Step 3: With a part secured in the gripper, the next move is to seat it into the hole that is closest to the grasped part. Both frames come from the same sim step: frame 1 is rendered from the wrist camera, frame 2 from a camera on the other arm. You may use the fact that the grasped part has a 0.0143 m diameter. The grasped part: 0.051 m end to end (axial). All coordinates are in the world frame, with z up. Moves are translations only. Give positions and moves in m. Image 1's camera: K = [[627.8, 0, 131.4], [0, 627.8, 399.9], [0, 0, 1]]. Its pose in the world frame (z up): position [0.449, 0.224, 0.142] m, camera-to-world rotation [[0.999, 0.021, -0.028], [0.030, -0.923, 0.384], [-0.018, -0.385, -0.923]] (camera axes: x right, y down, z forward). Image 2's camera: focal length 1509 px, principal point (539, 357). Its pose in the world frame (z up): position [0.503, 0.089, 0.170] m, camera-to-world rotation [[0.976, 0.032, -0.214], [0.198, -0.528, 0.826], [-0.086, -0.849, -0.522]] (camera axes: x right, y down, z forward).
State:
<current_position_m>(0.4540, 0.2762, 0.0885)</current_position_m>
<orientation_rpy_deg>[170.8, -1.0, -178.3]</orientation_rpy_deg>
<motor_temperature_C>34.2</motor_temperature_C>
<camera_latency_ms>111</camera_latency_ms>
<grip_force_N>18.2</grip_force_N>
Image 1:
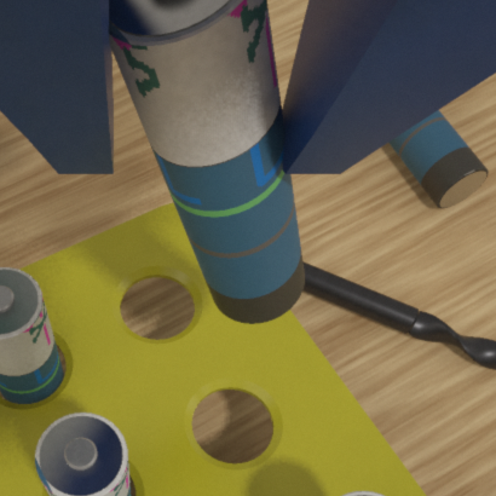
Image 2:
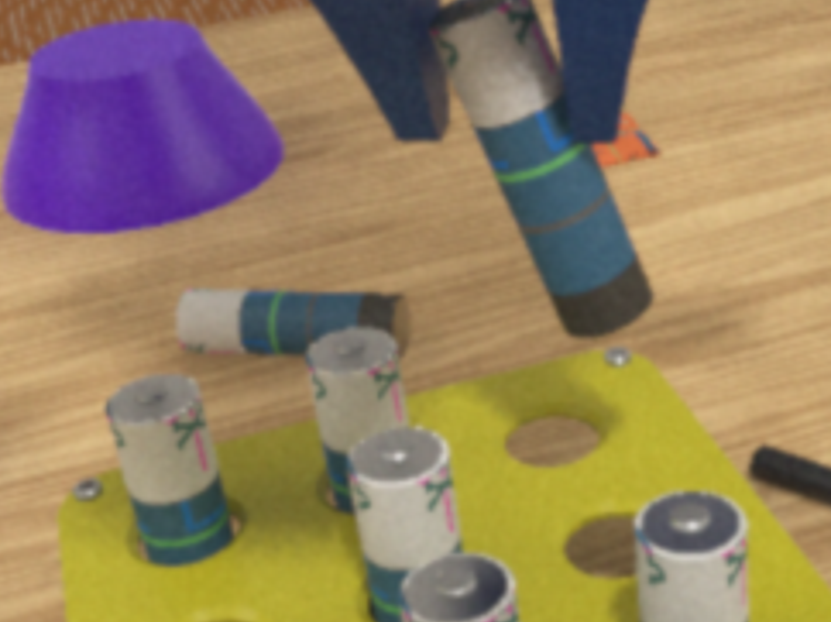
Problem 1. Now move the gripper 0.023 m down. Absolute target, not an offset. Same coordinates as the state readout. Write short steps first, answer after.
Now at (0.4540, 0.2762, 0.0885)
Move by (0.0000, 0.0000, -0.0230)
x: 0.4540 + 0.0000 = 0.4540
y: 0.2762 + 0.0000 = 0.2762
z: 0.0885 - 0.0230 = 0.0655
=> (0.4540, 0.2762, 0.0655)
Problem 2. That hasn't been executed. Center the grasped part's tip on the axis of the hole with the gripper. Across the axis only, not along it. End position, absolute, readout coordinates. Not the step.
(0.4545, 0.2662, 0.0885)
